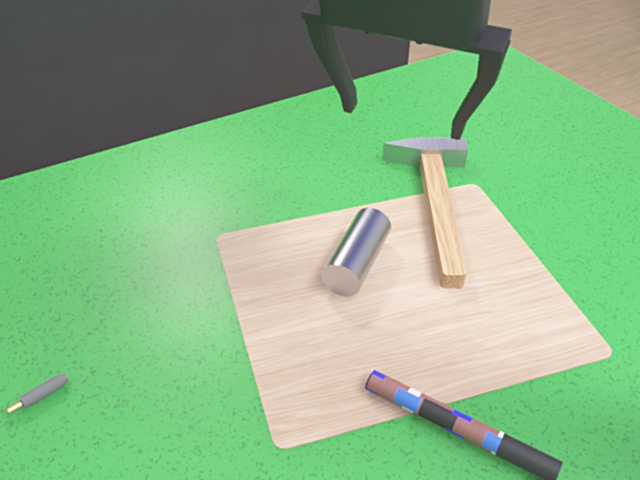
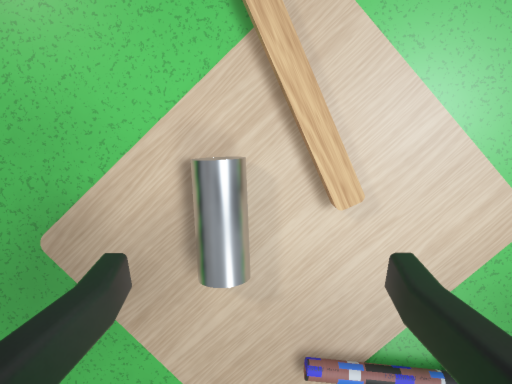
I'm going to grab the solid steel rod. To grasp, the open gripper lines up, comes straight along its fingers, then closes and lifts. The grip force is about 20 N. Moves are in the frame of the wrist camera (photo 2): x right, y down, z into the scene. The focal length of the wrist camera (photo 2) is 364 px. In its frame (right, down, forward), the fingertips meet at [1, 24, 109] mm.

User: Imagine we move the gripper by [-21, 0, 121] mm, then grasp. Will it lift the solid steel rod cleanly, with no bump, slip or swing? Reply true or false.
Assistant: false
